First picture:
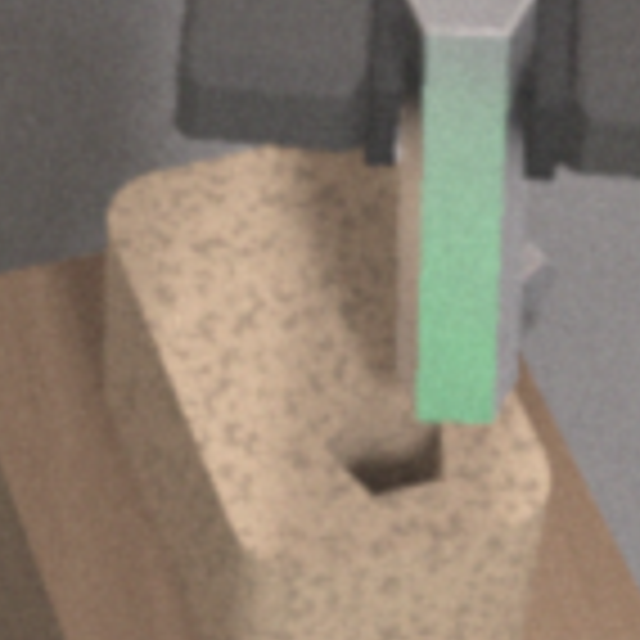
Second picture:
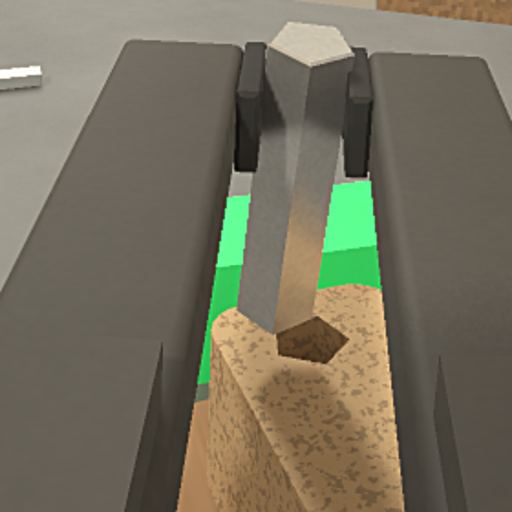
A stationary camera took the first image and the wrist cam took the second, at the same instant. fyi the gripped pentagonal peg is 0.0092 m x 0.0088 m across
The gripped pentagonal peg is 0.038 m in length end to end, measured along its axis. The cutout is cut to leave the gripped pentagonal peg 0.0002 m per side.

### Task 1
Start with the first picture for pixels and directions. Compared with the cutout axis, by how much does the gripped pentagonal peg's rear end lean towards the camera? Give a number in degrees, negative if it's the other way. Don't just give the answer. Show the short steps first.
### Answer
Bottom at (456, 390)
30 mm back along its center line: (466, 83)
If it were straight, that would be at (494, 133)
The difference has a component of 50.2 px farther from the camera
At about 10.37 px/mm, that's 50.2 / 10.37 = 4.8 mm
Its rear end leans asin(4.8 / 30) = 9° that way, so its bottom points closer to the camera
So: -9
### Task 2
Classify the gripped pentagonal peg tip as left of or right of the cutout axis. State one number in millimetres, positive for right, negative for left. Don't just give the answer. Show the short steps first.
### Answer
Bottom at (456, 390), cutout at (389, 447)
Gap along the axis ≈ 5.7 mm
Pushed straight in, it lands at (449, 434)
Its miss has a component of 58.1 px right
Scale that way ≈ 13.03 px/mm
Offset = 58.1 / 13.03 = 4.5 mm
So: 4.5
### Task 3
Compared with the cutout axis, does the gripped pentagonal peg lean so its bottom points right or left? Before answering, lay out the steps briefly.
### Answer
Bottom at (456, 390)
30 mm back along its center line: (466, 83)
If it were straight, that would be at (494, 133)
The difference has a component of 33.9 px left
At about 14.28 px/mm, that's 33.9 / 14.28 = 2.4 mm
Its rear end leans asin(2.4 / 30) = 5° that way, so its bottom points right
So: Right
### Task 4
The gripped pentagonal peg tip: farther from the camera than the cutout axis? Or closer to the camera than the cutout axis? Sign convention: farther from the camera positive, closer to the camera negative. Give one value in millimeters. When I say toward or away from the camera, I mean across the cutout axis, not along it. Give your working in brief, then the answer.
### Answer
The first picture: bottom at (456, 390), cutout at (389, 447)
The second picture: bottom at (274, 307), cutout at (309, 339)
Let g be the gap along the axis, d the offset away from the first picture's camera, and s the offset to the right in the first picture
s ≈ 4.5 mm
In the first picture it looks 5.1 mm out along the axis: 0.6 g + 0.8 d - 0.01 s = 5.1
In the second picture it looks 3.4 mm out along the axis: 0.81 g - 0.58 d + 0.01 s = 3.4
Solving: g = 5.7 mm, d = 2.2 mm
So: 2.2
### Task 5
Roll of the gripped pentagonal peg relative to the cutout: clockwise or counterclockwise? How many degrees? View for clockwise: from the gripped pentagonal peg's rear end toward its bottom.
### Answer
Clockwise, 24°
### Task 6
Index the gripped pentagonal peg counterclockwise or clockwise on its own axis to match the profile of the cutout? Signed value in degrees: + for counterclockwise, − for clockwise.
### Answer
24
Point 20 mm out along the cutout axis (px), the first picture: (409, 286)
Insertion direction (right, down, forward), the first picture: [0.06, 0.66, 0.75]
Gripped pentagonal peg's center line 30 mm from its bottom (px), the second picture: (303, 101)
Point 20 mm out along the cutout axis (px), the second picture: (318, 196)
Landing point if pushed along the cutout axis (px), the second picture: (272, 347)
